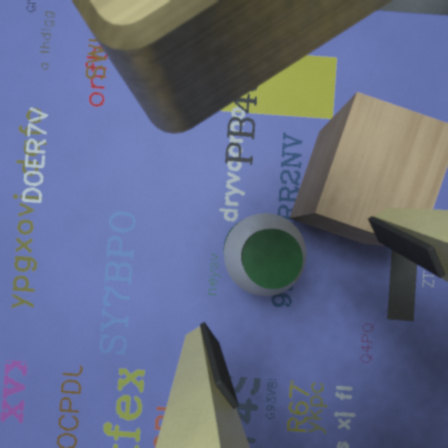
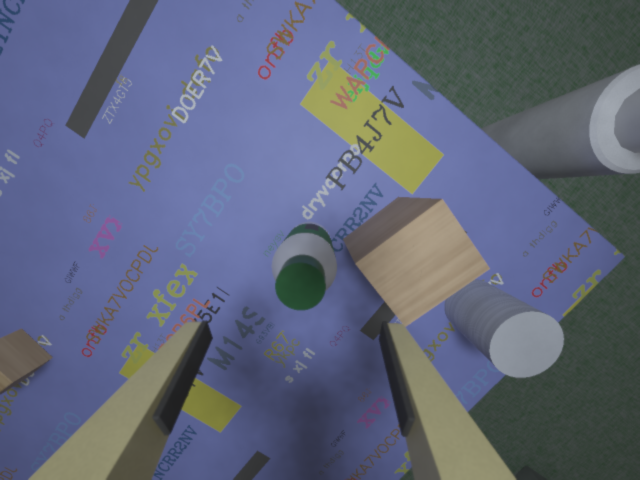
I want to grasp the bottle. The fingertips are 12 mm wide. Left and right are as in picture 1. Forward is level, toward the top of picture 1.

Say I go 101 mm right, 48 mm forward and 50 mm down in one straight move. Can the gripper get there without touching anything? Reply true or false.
true
